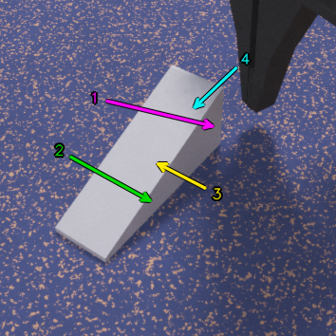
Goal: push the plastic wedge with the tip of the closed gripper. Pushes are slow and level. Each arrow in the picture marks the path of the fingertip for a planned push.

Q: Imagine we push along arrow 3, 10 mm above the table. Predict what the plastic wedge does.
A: It slides, and turns clockwise by about 15° (seen from above).
